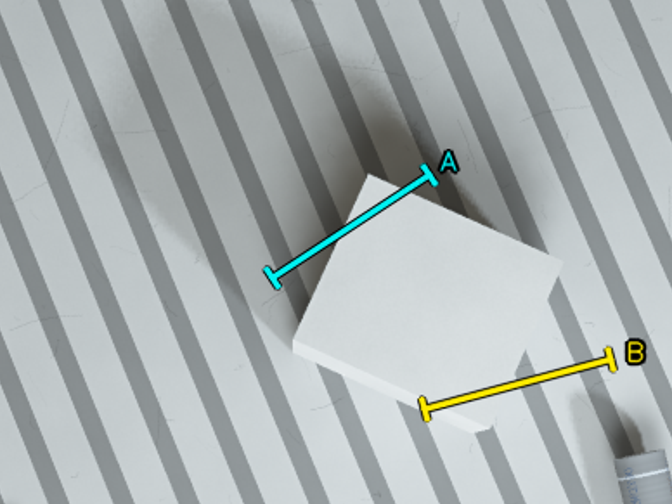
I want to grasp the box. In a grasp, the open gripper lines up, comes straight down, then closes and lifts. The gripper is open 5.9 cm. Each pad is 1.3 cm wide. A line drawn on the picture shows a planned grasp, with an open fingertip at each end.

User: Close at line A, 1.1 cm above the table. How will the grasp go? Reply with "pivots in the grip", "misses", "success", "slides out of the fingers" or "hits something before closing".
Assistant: slides out of the fingers
